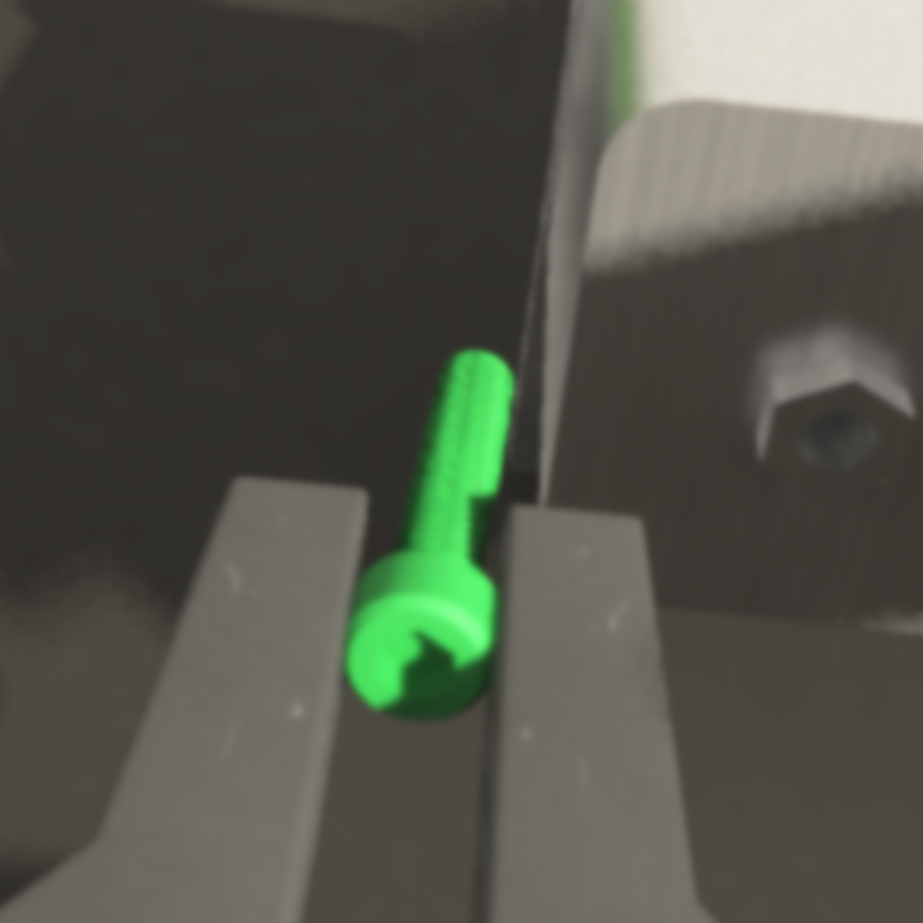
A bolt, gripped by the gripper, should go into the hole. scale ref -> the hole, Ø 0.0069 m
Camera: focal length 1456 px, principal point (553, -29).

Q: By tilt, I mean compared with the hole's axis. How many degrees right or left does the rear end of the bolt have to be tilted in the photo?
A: 2° right.
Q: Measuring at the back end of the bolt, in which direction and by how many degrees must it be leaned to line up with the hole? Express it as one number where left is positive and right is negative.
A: -2°
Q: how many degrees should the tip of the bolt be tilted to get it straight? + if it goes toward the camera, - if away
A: +10°
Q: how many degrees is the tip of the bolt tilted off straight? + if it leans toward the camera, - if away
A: -10°
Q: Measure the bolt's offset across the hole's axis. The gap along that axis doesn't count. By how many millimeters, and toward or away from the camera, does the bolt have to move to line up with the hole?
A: 18 mm away from the camera.
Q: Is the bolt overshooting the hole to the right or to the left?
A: left
